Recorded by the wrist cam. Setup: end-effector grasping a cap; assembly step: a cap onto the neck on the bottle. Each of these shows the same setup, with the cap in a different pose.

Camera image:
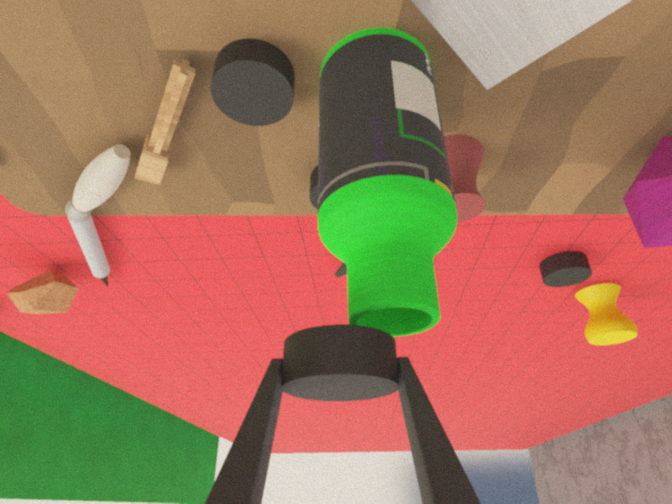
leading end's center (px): [339, 343]
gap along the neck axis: 6.6 mm

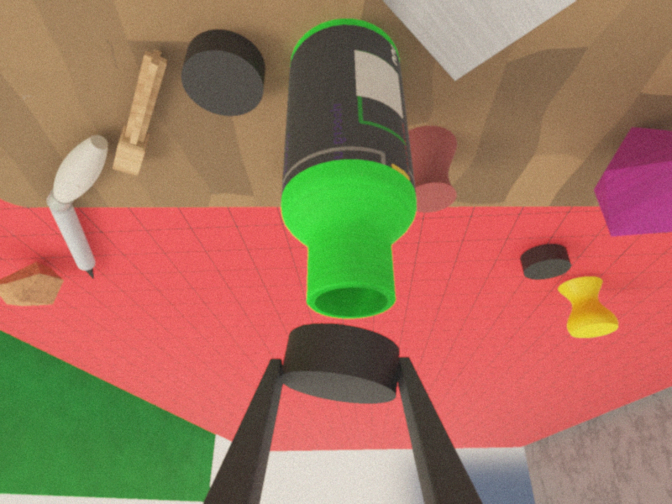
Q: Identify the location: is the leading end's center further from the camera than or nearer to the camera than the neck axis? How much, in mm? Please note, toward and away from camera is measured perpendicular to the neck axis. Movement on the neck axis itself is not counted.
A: nearer, 0.5 mm
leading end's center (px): [343, 344]
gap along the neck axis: 13.3 mm
